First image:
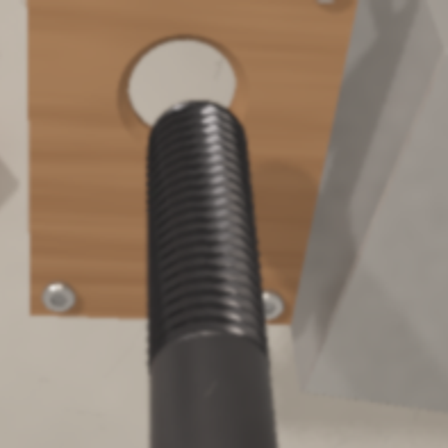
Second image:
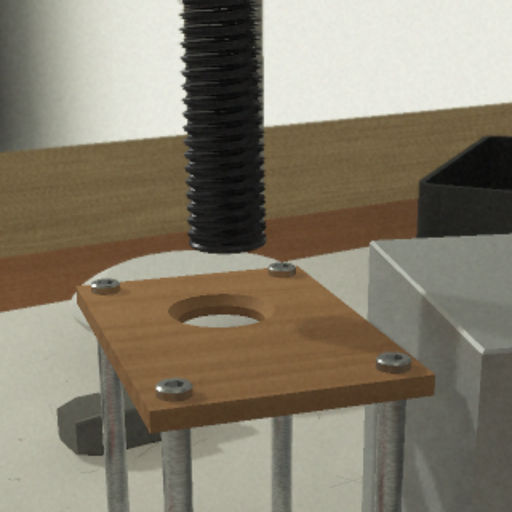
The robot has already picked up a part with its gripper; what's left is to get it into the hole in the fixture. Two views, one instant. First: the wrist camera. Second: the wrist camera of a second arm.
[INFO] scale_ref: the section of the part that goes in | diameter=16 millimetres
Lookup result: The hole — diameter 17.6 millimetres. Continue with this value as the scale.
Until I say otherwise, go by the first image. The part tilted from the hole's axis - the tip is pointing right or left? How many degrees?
Right, 1°
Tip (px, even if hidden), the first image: (196, 143)
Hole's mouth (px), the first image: (182, 98)
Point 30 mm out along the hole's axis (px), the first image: (191, 207)
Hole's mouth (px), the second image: (221, 309)
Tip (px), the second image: (227, 244)
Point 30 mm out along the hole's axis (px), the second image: (218, 160)
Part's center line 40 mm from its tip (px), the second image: (220, 33)
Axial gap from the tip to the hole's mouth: 13 mm
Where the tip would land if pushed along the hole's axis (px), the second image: (228, 308)
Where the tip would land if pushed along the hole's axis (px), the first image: (192, 97)
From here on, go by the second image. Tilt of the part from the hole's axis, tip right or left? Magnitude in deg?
Right, 1°
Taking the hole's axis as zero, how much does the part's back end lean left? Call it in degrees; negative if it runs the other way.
1
